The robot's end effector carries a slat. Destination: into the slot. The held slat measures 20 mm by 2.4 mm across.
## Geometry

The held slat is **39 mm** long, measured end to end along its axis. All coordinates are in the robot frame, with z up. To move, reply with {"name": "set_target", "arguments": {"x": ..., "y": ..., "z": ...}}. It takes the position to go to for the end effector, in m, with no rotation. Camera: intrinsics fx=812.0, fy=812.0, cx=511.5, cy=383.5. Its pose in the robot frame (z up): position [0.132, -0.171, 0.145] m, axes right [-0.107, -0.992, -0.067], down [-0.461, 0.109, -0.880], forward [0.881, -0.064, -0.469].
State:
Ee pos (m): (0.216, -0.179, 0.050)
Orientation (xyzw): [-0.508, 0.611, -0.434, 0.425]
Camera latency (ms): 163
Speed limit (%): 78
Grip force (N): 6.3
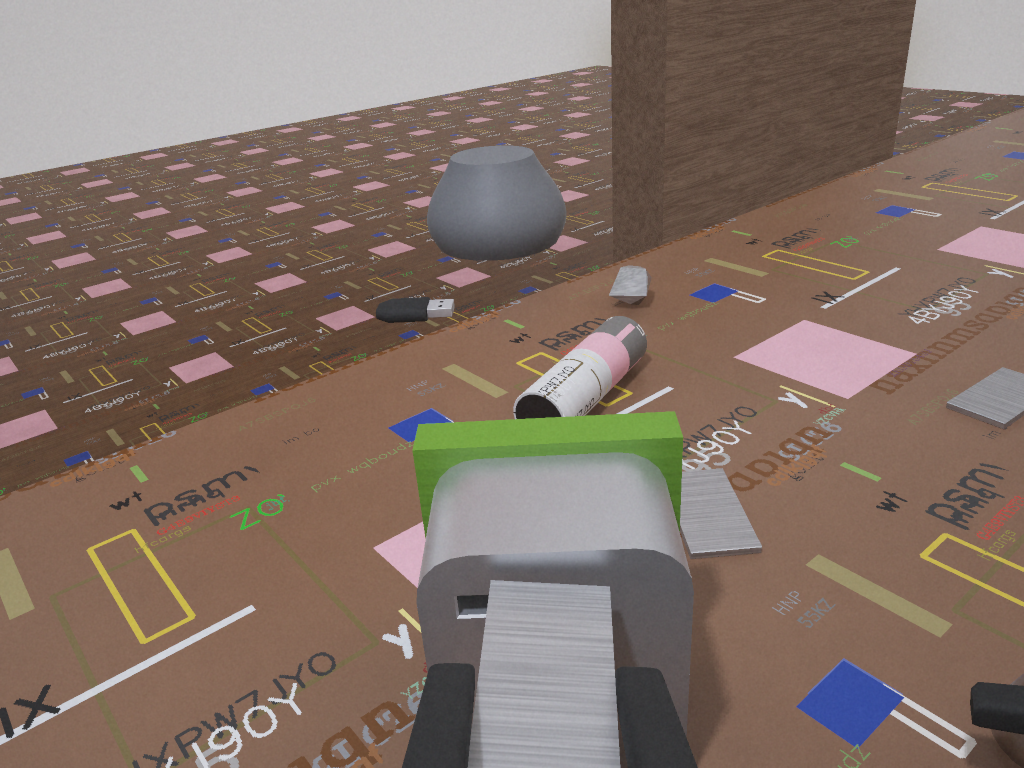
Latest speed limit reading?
78%

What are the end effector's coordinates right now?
(0.216, -0.179, 0.050)

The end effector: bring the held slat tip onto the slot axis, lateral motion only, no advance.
{"name": "set_target", "arguments": {"x": 0.217, "y": -0.174, "z": 0.044}}
